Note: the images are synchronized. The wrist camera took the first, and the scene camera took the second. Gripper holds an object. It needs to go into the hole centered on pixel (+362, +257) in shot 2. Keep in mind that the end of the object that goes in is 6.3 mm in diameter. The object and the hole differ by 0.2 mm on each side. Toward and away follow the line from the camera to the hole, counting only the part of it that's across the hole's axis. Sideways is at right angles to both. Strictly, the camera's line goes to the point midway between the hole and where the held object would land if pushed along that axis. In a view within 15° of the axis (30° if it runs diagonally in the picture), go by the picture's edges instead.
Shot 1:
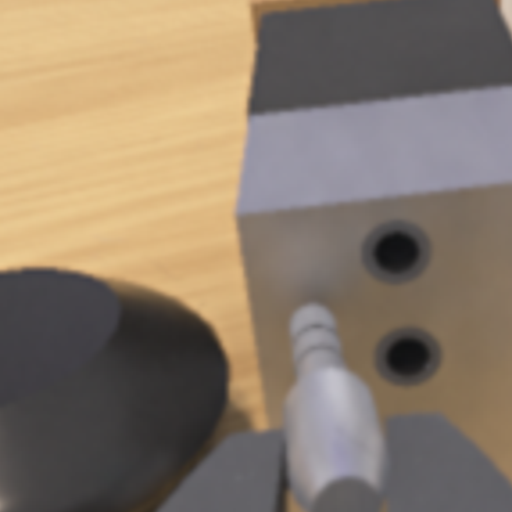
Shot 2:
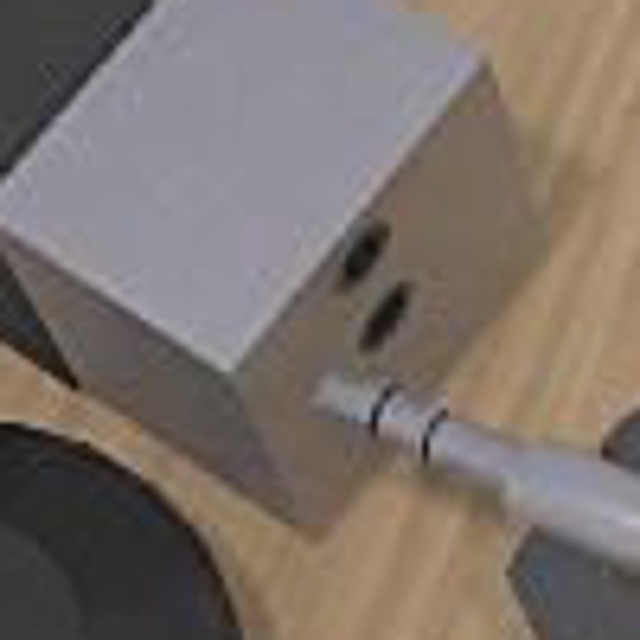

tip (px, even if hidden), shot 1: (312, 324)
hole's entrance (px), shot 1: (396, 252)
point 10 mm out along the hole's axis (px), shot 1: (400, 286)
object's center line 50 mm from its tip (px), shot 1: (343, 493)
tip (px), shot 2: (325, 385)
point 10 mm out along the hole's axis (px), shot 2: (428, 299)
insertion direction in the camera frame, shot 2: [-0.83, -0.46, 0.30]
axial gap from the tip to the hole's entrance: 3.2 mm
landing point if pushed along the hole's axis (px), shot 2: (304, 371)
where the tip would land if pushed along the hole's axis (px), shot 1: (312, 312)
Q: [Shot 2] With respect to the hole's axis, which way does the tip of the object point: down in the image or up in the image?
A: down
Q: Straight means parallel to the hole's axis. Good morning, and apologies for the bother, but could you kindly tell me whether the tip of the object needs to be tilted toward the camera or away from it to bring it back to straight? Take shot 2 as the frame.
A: Toward
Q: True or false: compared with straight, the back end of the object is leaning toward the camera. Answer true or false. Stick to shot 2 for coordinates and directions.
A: true
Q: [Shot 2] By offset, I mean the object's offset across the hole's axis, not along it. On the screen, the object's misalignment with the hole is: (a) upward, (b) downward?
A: (b) downward
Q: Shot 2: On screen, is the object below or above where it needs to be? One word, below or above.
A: below
